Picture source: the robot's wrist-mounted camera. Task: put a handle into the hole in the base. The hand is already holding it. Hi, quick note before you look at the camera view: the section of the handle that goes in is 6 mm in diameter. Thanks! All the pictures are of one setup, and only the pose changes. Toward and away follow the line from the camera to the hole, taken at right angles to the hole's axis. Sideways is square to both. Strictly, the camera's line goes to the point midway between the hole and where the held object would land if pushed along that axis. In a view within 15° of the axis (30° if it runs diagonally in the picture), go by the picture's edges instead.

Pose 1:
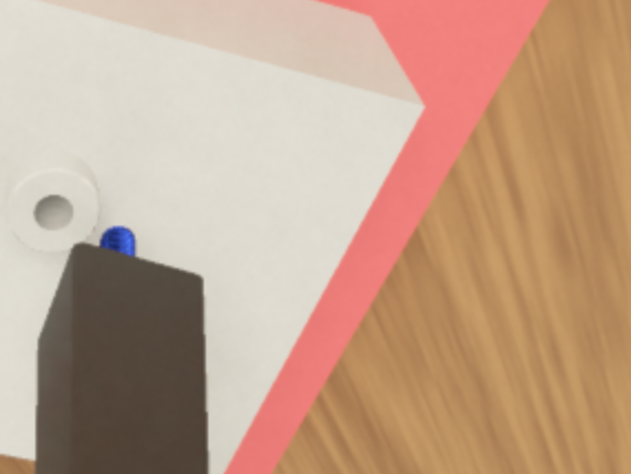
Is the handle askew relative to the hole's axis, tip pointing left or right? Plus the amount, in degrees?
5.0 degrees right
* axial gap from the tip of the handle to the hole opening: 0.4 mm

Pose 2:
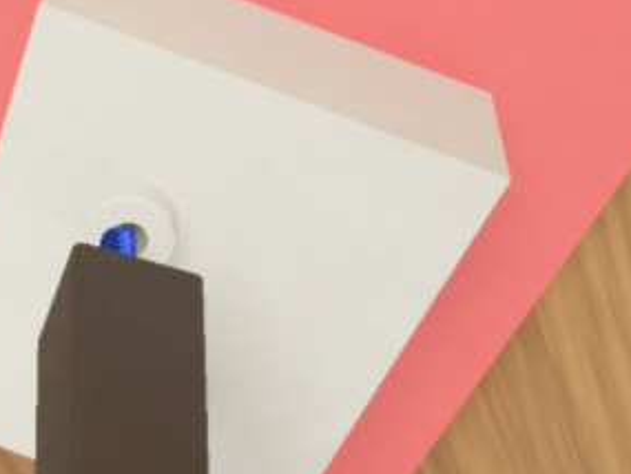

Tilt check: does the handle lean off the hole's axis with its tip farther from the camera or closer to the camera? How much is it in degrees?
2.3 degrees closer

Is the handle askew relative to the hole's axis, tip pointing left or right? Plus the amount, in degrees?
9.2 degrees left
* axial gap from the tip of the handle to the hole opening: 5.5 mm

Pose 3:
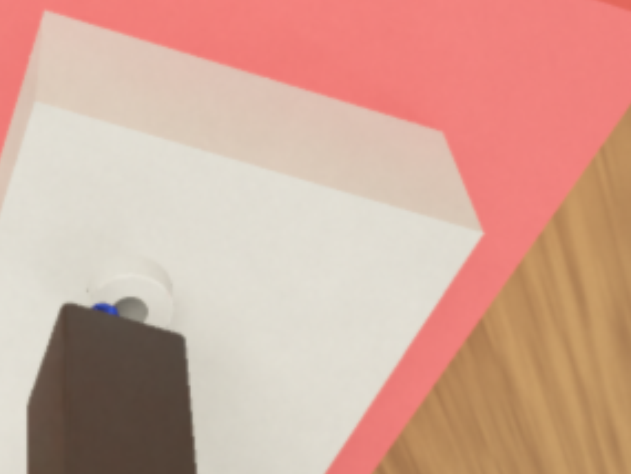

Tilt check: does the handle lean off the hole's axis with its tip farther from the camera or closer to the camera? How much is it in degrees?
9.8 degrees farther

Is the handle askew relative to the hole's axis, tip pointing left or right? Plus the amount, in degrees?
1.6 degrees left
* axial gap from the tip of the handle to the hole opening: 4.2 mm

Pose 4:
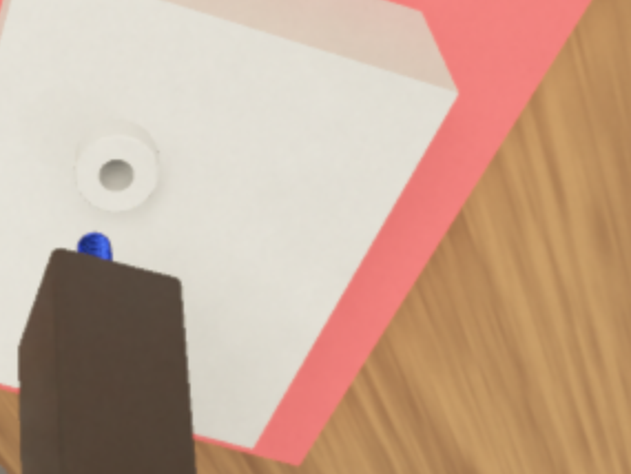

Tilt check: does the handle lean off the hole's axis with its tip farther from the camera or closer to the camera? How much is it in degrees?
0.2 degrees farther

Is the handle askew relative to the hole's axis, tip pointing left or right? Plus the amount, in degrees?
2.3 degrees left
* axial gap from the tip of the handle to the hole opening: 25.3 mm

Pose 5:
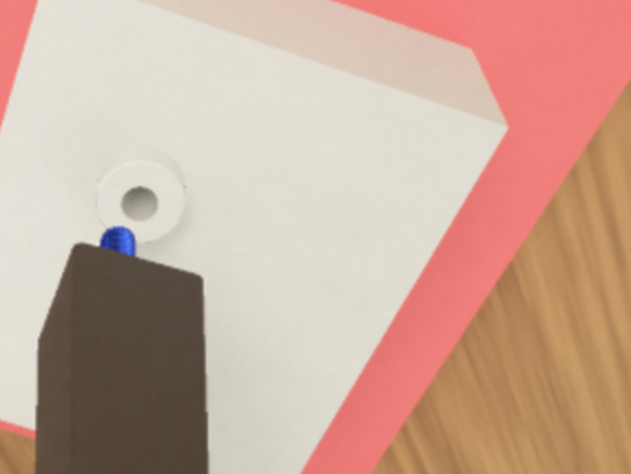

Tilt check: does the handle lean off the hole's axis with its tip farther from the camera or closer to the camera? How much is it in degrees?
3.9 degrees closer

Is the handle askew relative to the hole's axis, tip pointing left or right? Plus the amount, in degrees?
3.5 degrees left
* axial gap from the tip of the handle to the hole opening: 11.9 mm

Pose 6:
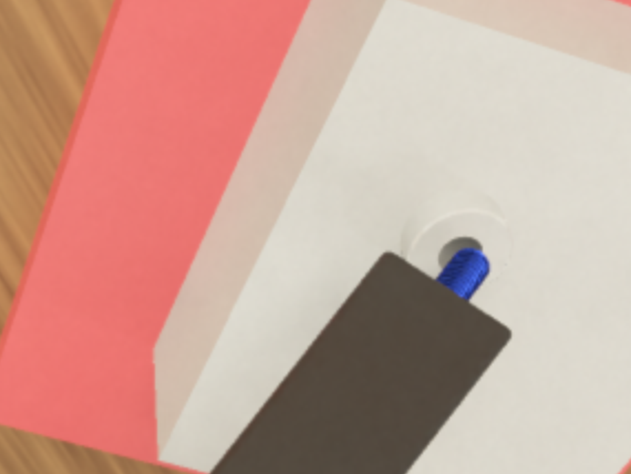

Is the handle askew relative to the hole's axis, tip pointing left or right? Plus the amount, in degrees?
31.2 degrees right
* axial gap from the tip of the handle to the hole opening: 1.9 mm

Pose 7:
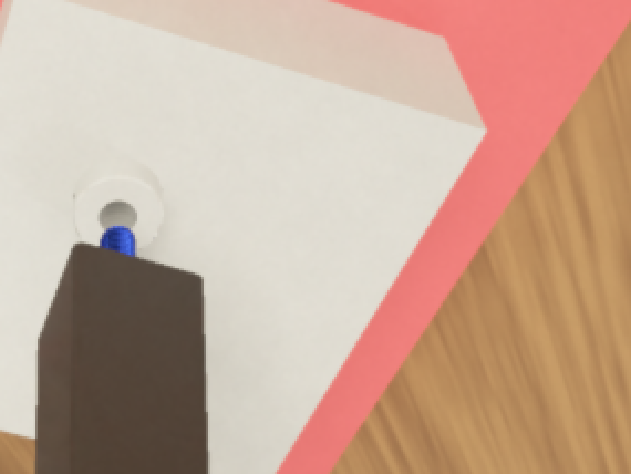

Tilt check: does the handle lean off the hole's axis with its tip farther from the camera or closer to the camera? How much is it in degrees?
0.0 degrees

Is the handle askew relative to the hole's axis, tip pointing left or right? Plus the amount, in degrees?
0.0 degrees
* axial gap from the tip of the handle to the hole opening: 7.0 mm

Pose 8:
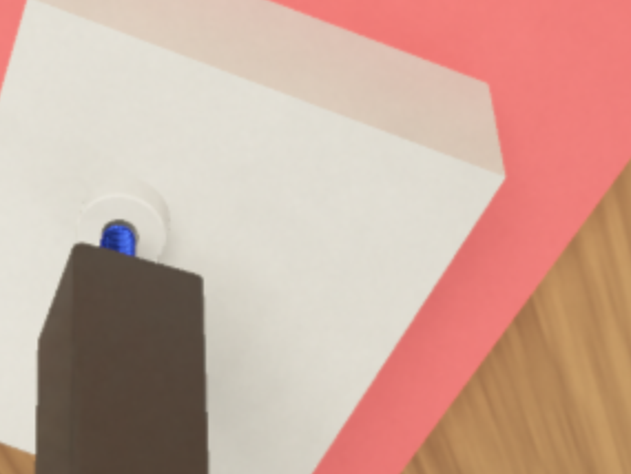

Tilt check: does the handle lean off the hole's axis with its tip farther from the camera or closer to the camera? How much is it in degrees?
0.4 degrees closer

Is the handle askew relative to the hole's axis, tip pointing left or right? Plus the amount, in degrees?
8.9 degrees left
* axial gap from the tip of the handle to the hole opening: 3.6 mm
